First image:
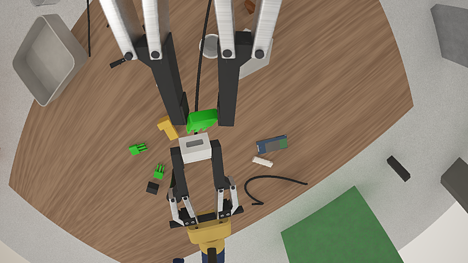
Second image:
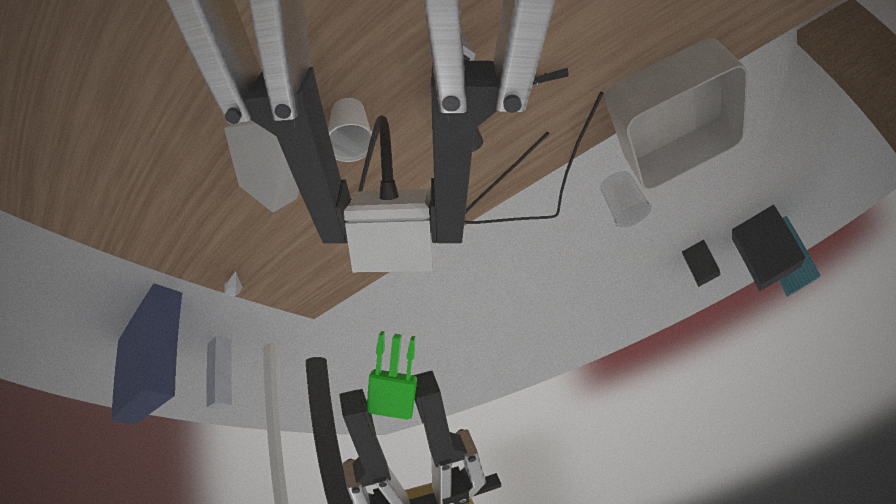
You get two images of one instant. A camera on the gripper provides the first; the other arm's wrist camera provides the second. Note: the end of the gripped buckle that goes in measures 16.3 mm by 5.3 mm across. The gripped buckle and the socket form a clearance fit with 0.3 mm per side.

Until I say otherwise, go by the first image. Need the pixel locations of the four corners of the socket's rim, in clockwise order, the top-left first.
[185, 142], [202, 138], [203, 144], [186, 147]

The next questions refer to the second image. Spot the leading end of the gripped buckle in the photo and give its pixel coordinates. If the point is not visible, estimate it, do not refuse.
[397, 335]

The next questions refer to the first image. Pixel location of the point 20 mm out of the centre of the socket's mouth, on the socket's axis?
[193, 133]

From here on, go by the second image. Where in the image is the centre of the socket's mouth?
[395, 259]

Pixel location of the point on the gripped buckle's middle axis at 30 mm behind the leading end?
[391, 398]

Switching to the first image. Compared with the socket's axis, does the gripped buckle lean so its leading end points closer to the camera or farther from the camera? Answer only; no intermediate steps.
farther

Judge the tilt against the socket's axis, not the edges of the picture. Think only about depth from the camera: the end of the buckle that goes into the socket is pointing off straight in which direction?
Away from the camera

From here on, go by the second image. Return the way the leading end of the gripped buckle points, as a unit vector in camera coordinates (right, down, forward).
[0.13, -0.98, -0.14]

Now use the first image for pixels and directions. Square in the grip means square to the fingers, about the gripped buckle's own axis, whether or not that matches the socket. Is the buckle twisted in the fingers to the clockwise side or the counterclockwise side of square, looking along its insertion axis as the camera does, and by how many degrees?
the counterclockwise side, 17 degrees

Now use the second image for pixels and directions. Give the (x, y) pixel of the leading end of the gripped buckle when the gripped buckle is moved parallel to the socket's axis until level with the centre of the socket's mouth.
[388, 265]

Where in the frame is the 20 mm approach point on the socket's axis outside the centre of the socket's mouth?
[399, 303]

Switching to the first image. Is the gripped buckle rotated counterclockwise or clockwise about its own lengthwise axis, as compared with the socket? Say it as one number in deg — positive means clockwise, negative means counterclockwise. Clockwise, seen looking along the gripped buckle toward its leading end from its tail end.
-3

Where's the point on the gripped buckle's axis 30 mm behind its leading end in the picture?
[202, 118]

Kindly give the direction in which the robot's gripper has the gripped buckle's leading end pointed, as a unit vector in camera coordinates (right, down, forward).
[-0.33, 0.23, 0.92]

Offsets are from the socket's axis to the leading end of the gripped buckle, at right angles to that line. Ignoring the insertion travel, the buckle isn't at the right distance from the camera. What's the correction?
Move it farther from the camera.

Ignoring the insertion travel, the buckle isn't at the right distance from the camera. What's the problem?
It's too close to the camera.

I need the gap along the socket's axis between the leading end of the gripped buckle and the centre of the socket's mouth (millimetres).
33.2 mm

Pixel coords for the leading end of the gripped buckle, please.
[195, 129]

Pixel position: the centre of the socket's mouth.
[194, 143]

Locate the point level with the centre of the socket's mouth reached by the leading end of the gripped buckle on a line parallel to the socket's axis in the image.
[197, 146]

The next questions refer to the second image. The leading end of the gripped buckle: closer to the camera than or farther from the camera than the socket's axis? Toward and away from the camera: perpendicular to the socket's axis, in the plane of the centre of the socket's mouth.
closer

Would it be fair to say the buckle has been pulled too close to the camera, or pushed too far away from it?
pulled

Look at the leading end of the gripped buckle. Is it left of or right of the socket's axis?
left
